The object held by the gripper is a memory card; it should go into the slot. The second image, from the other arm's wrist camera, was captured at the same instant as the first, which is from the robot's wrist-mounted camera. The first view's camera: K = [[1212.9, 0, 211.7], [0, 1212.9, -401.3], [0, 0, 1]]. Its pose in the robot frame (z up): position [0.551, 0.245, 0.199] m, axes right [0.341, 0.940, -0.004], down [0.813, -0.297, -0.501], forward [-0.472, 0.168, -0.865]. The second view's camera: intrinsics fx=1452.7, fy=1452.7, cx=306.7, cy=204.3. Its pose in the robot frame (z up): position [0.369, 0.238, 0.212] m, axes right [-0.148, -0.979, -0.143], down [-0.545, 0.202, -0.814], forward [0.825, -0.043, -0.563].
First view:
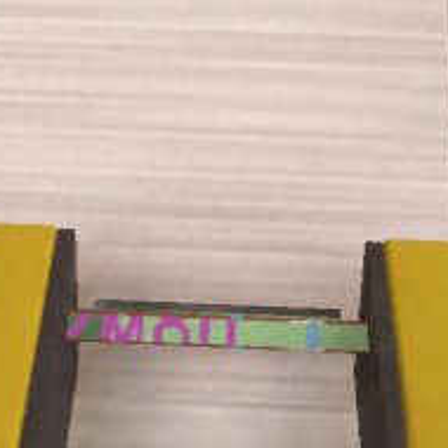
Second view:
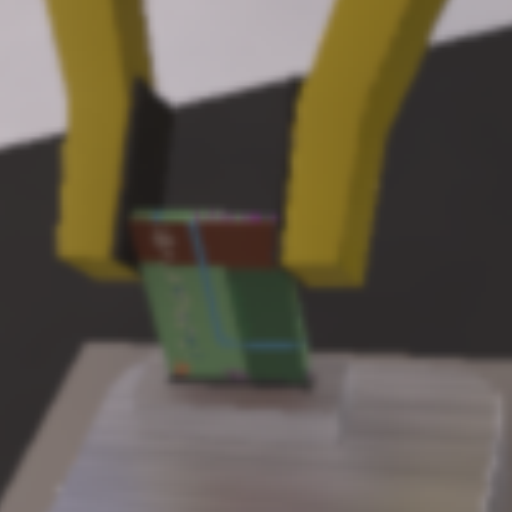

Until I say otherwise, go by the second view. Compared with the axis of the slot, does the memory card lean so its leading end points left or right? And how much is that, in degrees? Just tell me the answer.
0°

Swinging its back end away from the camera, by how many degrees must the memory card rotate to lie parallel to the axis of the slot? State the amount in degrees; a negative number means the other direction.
0
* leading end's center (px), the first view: (217, 325)
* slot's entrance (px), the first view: (217, 323)
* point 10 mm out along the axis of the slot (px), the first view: (217, 324)
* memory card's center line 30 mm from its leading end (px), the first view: (217, 331)
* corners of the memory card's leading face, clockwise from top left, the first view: (99, 308), (335, 318), (336, 342), (97, 332)
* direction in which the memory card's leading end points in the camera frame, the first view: [0.00, 0.50, 0.87]
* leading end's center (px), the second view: (239, 374)
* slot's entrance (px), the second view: (240, 380)
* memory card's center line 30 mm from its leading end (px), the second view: (206, 227)
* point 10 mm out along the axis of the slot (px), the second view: (230, 333)
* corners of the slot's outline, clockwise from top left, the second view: (171, 369), (316, 376), (312, 390), (165, 383)
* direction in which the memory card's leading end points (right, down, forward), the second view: [0.14, 0.81, 0.56]
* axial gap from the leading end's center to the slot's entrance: 1.1 mm
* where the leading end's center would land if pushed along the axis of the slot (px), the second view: (241, 379)
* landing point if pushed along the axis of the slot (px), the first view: (217, 324)

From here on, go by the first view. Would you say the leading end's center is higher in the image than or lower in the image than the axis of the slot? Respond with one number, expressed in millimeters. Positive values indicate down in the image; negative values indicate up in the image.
+0.2
